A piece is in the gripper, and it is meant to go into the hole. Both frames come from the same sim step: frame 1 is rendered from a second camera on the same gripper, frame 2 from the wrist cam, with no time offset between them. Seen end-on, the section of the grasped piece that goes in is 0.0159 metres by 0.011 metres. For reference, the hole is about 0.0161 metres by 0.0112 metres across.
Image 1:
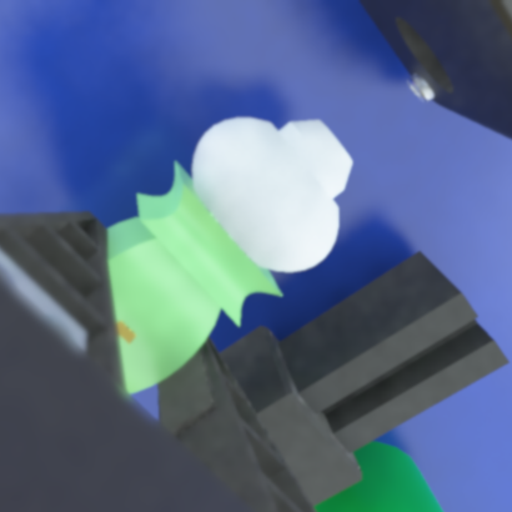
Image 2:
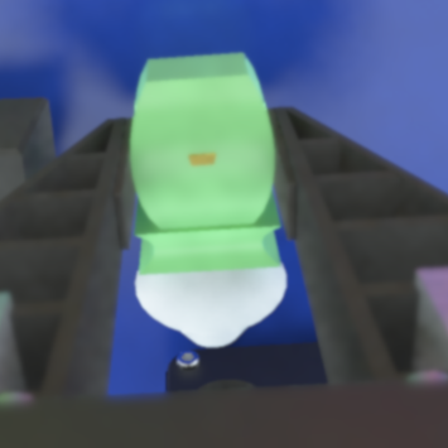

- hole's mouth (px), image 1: (424, 55)
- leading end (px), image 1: (335, 141)
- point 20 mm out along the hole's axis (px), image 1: (323, 137)
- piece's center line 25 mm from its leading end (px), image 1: (222, 231)
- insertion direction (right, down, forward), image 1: [0.73, -0.59, -0.33]
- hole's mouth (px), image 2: (227, 397)
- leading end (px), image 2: (214, 335)
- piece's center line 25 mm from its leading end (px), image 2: (208, 244)
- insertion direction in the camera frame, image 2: [0.08, 0.90, 0.43]
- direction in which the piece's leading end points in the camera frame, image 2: [0.08, 0.89, 0.44]
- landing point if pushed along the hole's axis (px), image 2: (218, 397)
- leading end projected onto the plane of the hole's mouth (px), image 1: (431, 65)

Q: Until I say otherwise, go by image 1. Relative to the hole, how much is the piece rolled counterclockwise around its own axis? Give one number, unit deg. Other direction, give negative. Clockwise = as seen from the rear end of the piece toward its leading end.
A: 0.0

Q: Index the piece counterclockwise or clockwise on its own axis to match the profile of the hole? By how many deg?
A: 0.0°

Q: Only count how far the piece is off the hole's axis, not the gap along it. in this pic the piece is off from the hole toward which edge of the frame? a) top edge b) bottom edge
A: b

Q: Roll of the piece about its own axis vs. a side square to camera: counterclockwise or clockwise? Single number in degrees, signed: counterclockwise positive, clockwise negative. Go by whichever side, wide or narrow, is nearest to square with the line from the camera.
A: -21.6

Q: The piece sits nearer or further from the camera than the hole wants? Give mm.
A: Further, 0.7 mm.
